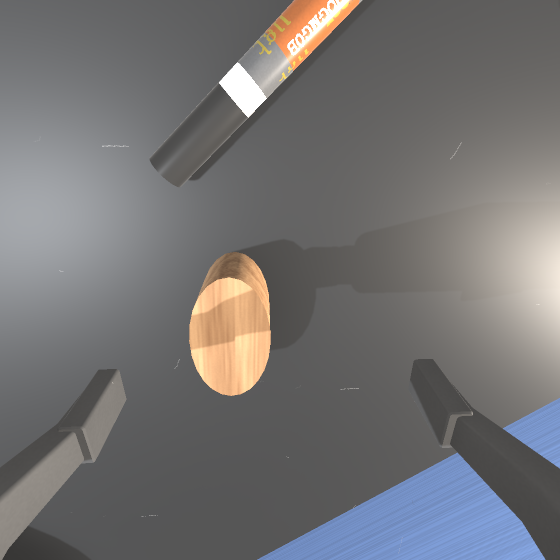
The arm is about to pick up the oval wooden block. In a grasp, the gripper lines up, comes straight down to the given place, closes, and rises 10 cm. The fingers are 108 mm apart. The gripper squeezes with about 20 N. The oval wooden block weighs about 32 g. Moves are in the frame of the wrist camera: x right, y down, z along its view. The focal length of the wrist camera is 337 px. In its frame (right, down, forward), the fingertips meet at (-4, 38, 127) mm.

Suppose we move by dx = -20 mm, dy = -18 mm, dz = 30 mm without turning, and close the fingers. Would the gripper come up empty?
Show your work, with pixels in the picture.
Open fingertips: (110, 325) and (343, 319)
Their height above the table: 21 mm
Way in: clear.
The fingers overlap it by 10 mm from their tips.
Width at the pads: 35 mm
Once gripped, the pads press on it head-on.
Weight: about 32 g
Center of mass: (233, 323), 4 mm horizontally from the middle of where it's gripped
The pads can hold that.
Answer: No

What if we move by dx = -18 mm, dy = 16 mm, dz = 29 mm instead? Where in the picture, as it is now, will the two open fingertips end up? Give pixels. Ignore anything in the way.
(114, 399) and (348, 391)

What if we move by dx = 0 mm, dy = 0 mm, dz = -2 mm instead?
(121, 386) and (412, 376)

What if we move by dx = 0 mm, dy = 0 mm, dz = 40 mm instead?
(161, 359) and (379, 352)

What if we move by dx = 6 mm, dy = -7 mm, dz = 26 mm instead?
(162, 352) and (400, 344)

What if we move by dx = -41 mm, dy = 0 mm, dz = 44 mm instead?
(82, 357) and (297, 350)

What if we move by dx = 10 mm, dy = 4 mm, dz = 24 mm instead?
(172, 376) and (412, 368)
